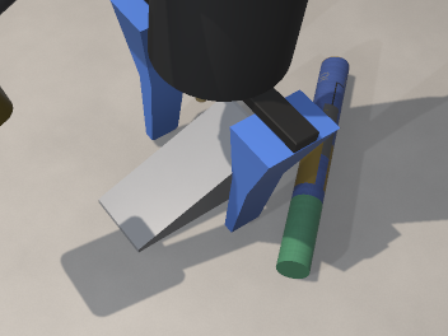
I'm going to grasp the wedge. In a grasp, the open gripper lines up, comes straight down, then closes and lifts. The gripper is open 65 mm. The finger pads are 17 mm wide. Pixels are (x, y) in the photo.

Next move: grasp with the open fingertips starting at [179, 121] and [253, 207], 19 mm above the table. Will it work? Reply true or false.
true
